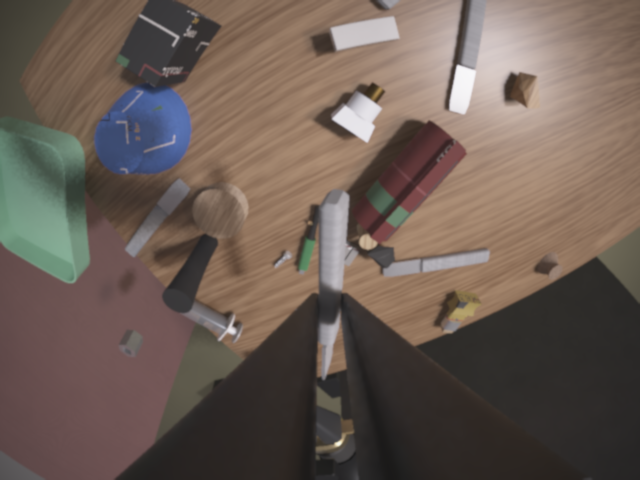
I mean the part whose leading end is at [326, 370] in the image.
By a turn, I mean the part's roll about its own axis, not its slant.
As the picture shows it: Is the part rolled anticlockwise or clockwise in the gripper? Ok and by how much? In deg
16.3° clockwise
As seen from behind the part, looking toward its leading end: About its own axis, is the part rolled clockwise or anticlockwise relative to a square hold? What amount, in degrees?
16.3° clockwise
